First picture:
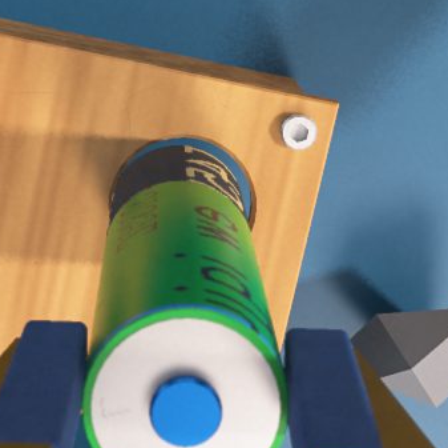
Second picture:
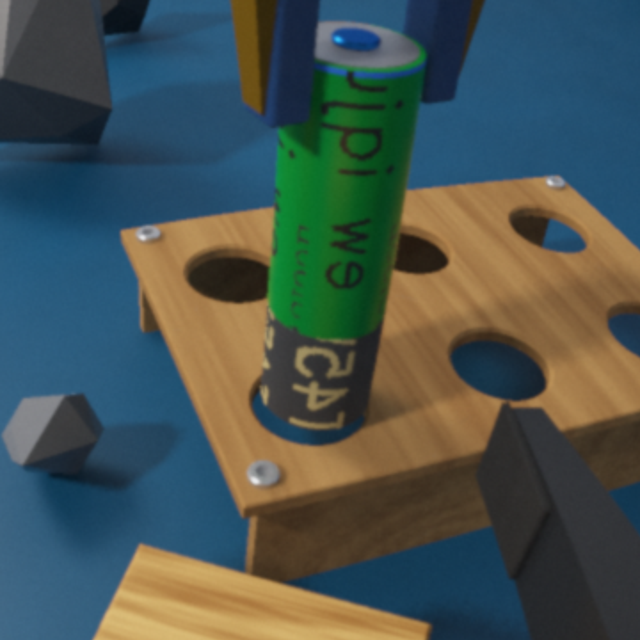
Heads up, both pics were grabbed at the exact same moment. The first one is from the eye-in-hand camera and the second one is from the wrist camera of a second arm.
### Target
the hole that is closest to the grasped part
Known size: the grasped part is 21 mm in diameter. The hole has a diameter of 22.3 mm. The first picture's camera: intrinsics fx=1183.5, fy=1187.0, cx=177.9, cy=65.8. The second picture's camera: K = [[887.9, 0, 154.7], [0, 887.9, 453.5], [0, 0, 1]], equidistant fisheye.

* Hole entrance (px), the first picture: (182, 206)
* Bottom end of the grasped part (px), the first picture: (177, 209)
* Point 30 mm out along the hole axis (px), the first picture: (186, 269)
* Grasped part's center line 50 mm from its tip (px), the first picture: (182, 331)
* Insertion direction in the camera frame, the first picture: [-0.01, -0.17, 0.99]
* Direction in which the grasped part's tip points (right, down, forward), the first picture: [-0.01, -0.17, 0.99]
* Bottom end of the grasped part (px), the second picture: (314, 392)
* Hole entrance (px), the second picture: (309, 401)
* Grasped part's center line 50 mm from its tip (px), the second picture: (343, 160)
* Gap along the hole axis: 2.1 mm
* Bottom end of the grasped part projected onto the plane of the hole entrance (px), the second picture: (313, 400)
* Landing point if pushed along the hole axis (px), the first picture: (177, 205)
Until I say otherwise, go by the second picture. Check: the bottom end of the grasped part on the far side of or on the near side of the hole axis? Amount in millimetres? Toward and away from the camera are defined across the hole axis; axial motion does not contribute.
Far side, 0.4 mm
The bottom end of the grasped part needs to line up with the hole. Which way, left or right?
Left
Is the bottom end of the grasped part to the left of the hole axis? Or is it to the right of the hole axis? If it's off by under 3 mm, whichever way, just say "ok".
ok
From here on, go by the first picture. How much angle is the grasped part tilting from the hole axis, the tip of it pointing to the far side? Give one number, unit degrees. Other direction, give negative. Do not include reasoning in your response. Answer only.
0
